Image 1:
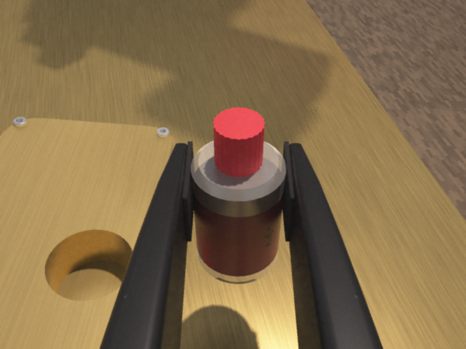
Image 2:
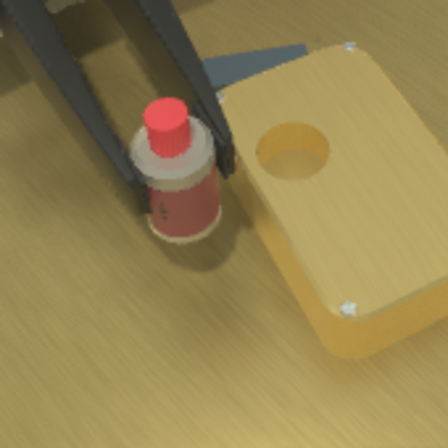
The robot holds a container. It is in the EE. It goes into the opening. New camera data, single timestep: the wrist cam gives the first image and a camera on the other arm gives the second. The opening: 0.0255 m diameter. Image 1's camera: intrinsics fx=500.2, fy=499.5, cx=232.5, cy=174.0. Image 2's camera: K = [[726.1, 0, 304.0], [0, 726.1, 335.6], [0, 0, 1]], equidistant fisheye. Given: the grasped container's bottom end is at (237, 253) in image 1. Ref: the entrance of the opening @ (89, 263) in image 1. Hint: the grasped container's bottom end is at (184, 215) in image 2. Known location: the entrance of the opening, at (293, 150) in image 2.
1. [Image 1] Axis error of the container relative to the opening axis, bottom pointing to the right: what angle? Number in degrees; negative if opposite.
3

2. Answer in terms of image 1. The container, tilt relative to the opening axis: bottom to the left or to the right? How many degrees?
3° right

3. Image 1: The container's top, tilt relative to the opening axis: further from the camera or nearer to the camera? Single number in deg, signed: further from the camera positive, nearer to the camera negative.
1

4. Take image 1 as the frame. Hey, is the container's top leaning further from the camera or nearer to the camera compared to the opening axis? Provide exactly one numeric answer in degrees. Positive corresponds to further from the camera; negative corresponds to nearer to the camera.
1

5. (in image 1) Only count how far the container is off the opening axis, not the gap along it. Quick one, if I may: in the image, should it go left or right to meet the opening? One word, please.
left
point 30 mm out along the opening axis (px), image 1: (73, 193)
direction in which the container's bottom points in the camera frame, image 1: [0.00, 0.72, 0.69]
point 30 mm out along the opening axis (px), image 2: (290, 93)
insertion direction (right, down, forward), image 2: [0.02, 0.38, 0.92]
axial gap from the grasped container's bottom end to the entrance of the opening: 1 mm
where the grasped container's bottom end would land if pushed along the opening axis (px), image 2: (185, 216)
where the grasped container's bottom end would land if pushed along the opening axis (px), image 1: (237, 255)
